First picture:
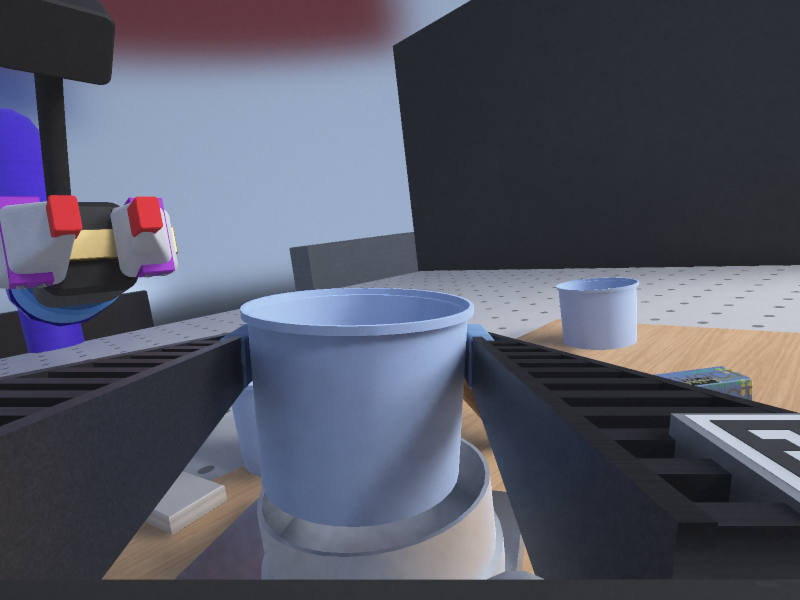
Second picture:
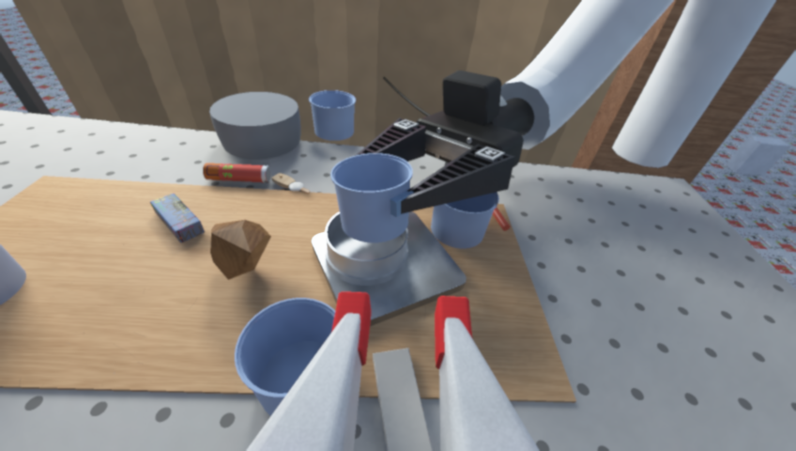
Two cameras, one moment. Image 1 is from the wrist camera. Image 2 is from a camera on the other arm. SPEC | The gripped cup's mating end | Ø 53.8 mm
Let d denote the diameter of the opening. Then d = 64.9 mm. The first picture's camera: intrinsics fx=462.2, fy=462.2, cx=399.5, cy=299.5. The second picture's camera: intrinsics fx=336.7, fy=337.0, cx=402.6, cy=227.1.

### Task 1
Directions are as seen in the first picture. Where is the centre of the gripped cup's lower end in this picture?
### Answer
(361, 465)
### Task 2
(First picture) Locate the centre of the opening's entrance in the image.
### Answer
(374, 476)
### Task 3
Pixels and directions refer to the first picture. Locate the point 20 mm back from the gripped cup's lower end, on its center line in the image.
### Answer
(360, 397)
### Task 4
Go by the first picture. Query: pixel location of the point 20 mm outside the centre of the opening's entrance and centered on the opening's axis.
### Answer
(365, 412)
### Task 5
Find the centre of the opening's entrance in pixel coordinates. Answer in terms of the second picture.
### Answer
(367, 230)
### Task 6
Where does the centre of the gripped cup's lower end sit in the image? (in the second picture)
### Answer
(375, 221)
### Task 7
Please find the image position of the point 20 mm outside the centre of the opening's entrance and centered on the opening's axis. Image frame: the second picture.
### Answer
(367, 211)
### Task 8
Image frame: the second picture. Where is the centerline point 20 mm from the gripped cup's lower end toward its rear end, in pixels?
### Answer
(373, 201)
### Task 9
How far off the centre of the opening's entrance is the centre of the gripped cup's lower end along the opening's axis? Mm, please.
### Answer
7 mm
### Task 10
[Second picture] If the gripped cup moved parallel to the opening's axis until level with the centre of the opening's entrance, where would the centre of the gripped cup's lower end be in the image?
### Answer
(375, 228)
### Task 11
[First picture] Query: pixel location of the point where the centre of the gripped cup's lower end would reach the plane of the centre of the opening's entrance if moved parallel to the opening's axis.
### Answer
(365, 489)
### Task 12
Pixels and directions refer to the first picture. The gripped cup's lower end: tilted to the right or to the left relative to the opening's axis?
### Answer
left
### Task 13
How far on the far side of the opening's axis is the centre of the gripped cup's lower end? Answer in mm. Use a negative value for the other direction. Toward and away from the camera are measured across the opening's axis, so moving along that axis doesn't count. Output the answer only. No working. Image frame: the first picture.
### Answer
-6
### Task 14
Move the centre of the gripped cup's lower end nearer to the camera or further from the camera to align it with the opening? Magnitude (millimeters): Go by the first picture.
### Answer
6 mm further
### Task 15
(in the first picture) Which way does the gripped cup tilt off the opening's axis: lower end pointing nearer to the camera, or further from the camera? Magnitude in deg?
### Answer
1° further
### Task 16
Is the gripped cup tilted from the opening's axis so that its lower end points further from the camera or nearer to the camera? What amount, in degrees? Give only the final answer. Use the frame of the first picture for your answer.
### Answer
1° further
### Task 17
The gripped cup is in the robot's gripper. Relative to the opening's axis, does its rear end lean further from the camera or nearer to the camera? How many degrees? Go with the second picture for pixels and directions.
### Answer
5° further
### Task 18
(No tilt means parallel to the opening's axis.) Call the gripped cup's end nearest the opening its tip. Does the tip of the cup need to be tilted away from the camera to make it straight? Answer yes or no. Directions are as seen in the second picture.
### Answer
yes
